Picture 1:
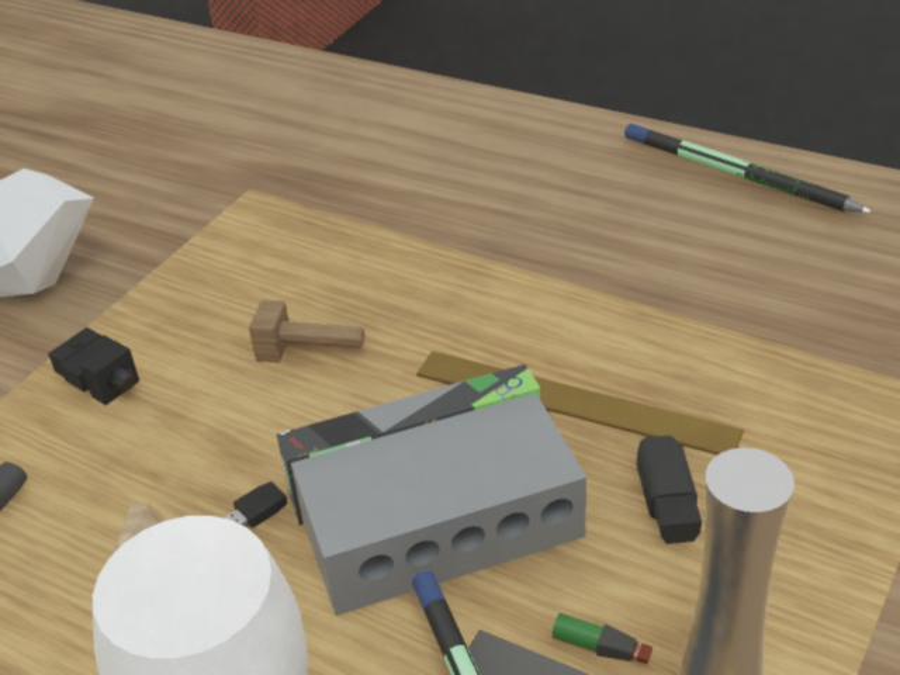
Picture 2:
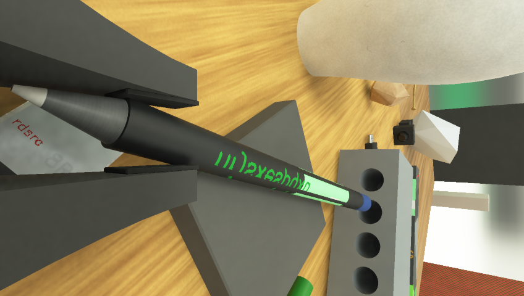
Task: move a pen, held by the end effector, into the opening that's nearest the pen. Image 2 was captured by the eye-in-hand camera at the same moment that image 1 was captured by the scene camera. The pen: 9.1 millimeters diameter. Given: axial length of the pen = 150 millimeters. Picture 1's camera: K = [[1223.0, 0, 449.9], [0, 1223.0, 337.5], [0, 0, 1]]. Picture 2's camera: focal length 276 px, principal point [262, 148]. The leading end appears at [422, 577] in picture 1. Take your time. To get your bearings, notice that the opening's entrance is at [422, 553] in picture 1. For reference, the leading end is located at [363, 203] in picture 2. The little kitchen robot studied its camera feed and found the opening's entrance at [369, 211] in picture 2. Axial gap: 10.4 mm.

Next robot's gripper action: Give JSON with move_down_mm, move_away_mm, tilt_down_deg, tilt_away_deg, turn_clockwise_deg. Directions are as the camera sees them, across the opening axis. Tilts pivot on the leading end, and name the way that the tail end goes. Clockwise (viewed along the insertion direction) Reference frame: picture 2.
{"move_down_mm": 3.3, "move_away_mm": -1.5, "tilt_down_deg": -1, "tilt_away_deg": 0, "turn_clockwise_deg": 0}
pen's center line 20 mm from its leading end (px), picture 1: [440, 618]
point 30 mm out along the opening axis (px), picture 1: [448, 613]
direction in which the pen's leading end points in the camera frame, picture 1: [-0.34, -0.60, 0.73]
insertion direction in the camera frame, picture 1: [-0.33, -0.60, 0.73]
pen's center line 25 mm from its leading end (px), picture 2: [347, 198]
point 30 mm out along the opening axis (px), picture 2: [352, 206]
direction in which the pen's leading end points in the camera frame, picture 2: [0.58, 0.25, 0.78]
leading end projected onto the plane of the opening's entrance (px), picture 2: [368, 205]
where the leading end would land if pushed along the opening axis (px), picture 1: [413, 557]
